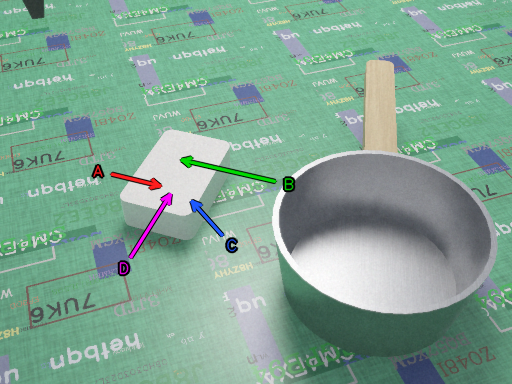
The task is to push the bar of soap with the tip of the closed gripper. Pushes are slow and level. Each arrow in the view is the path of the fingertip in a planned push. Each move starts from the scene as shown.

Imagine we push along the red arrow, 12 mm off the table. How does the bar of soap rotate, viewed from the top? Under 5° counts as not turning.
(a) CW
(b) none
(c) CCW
c

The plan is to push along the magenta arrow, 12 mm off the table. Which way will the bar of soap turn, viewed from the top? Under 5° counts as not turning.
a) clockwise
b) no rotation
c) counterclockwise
b

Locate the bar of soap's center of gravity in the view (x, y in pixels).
(178, 181)
